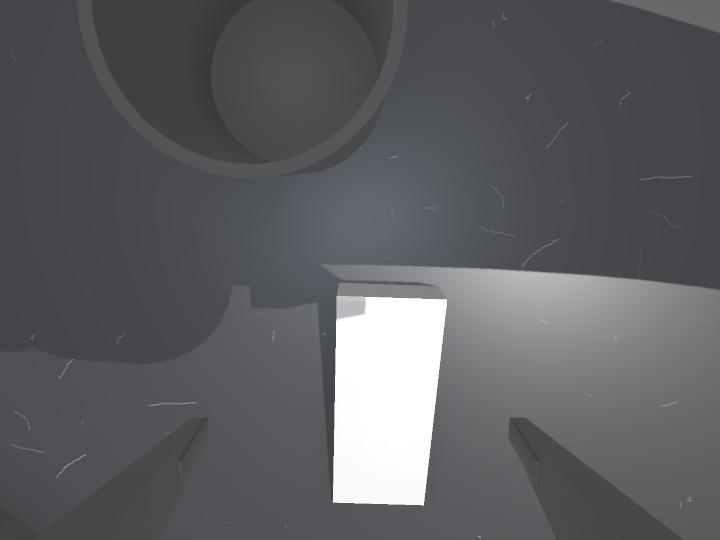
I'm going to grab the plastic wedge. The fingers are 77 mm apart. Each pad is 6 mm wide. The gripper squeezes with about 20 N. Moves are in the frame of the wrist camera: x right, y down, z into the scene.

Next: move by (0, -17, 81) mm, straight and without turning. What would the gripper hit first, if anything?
Nothing
